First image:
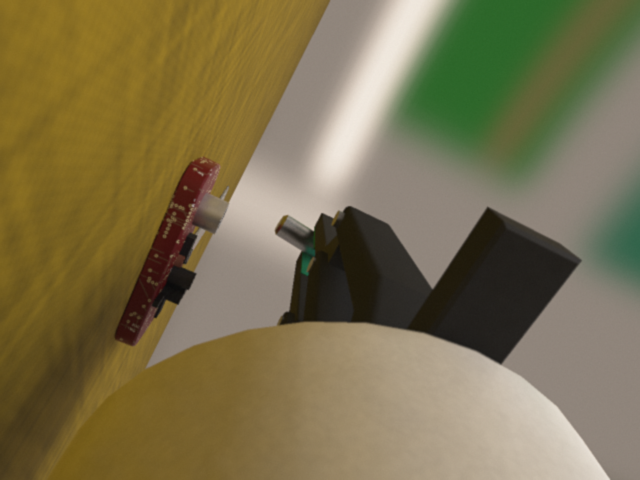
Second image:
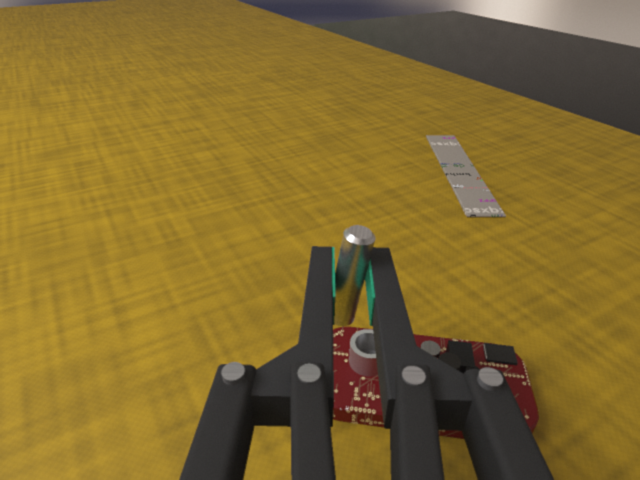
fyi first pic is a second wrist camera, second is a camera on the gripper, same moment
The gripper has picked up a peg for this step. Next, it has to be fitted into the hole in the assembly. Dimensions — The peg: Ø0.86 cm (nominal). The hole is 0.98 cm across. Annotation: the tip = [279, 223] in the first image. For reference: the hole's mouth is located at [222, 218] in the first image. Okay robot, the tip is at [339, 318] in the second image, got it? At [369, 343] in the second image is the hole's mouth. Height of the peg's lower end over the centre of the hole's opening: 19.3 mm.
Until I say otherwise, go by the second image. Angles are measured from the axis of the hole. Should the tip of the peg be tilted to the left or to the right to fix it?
The tip should be tilted to the right.

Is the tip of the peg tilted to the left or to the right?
The tip is tilted to the left.

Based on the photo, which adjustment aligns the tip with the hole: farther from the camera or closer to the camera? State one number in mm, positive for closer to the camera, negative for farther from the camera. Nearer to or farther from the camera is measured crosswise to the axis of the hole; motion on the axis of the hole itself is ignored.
-9

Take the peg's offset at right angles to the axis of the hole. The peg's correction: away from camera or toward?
Away from the camera.
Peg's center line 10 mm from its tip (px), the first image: [302, 237]
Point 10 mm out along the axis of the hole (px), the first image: [246, 229]
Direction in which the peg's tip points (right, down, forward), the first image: [-0.83, -0.52, -0.19]
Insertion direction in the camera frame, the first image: [-0.90, -0.41, -0.16]
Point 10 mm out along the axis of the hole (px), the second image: [371, 322]
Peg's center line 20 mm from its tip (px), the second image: [351, 267]
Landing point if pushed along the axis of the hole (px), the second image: [337, 361]
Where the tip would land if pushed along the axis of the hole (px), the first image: [229, 200]

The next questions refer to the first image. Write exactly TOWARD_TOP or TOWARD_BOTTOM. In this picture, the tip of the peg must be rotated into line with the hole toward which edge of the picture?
TOWARD_BOTTOM

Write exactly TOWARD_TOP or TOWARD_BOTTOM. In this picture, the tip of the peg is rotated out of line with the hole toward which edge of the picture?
TOWARD_TOP
